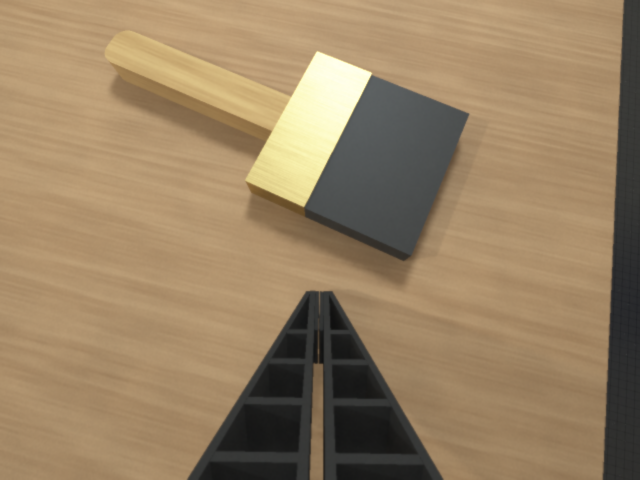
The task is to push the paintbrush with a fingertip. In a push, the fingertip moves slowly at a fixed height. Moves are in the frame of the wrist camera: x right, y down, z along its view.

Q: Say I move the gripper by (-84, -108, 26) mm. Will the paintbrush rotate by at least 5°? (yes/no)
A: yes
